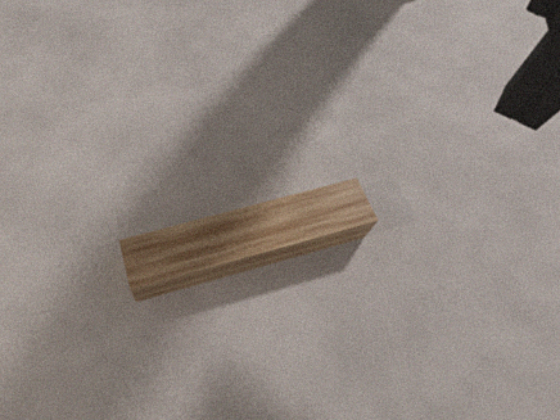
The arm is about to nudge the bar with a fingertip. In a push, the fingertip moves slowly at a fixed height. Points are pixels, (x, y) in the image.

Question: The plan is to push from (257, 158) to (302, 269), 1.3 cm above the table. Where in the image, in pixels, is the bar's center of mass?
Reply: (248, 238)

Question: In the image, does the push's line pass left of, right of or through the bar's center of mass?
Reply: Right of it

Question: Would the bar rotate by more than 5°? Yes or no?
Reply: Yes
